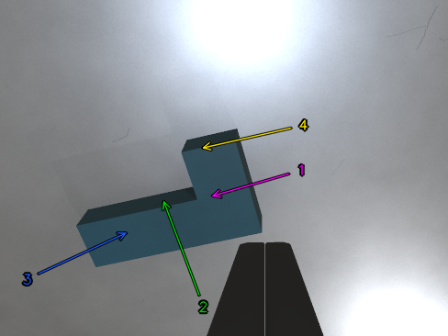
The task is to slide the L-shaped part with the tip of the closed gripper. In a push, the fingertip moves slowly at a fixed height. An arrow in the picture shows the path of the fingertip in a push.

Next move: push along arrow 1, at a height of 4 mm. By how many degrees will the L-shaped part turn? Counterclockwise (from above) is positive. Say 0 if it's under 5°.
0
